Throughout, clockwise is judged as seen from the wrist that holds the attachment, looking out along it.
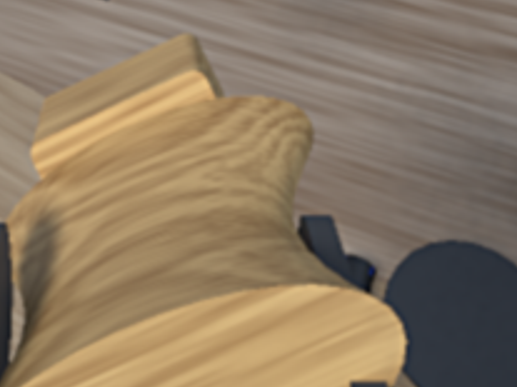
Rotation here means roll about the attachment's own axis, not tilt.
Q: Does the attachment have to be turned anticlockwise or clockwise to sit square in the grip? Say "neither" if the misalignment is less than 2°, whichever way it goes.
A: Clockwise
